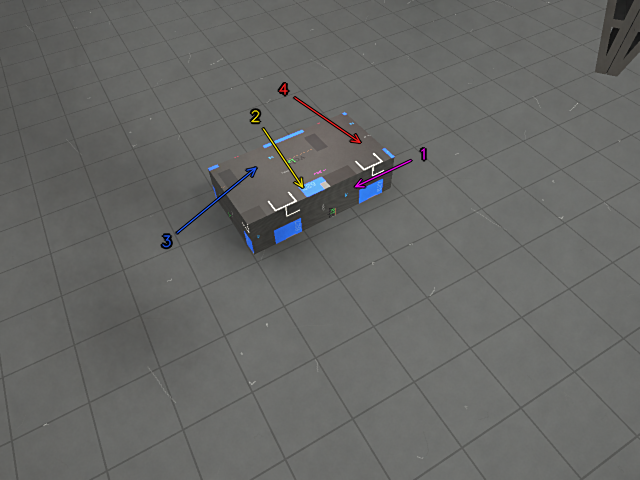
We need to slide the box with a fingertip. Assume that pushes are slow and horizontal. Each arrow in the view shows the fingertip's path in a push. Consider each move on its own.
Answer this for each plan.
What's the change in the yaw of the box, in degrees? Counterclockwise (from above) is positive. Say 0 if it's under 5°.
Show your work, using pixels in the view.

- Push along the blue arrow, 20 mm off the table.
Center of mass: (302, 178)
Path: (177, 232) to (255, 168)
Looking along the push, its line passes 29 mm left of the center of mass.
Pushing on the left turns it clockwise.
Answer: -20

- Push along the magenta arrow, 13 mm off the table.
Center of mass: (302, 178)
Path: (410, 160) to (355, 186)
Looking along the push, its line passes 25 mm left of the center of mass.
Pushing on the left turns it clockwise.
Answer: -16
